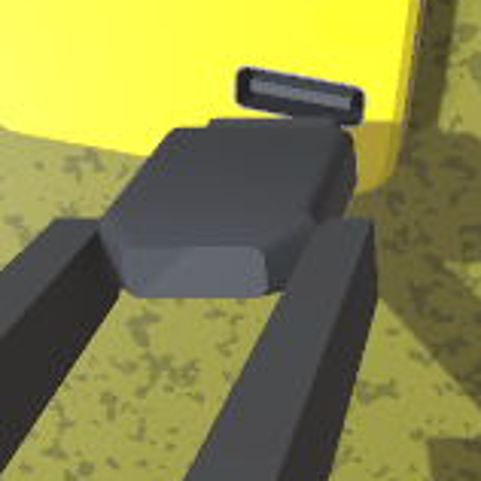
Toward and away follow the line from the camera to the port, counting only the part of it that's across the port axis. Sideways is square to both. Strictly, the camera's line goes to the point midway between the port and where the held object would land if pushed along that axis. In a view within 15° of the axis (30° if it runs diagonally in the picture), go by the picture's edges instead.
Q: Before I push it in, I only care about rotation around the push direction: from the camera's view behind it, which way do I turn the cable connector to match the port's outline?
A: Clockwise
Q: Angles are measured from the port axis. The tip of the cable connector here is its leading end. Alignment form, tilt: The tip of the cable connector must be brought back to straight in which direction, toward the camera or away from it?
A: The tip must be brought back 7° toward the camera.
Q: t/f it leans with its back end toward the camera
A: true
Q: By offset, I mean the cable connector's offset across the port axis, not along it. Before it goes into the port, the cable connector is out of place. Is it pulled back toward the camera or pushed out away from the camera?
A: Pulled back
